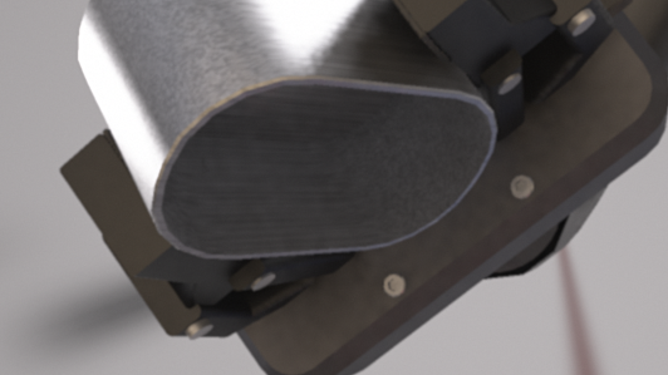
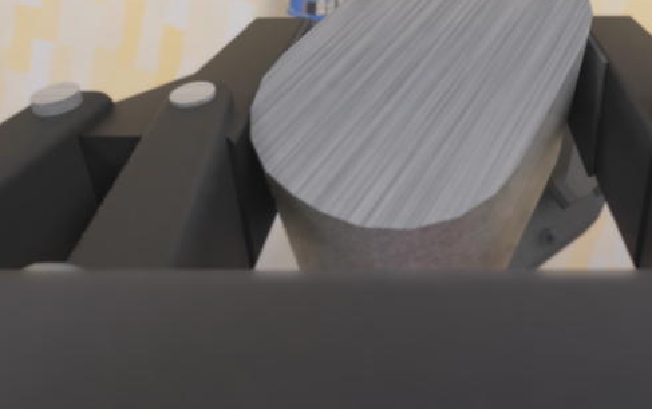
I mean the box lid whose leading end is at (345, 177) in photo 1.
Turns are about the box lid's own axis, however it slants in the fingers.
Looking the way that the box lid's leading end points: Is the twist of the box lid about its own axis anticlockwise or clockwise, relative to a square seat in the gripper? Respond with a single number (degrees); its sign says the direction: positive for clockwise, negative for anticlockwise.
29.7
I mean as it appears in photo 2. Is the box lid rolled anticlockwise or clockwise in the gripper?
clockwise
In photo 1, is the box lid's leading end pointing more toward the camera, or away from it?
toward
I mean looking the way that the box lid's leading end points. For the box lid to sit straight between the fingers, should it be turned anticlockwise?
yes
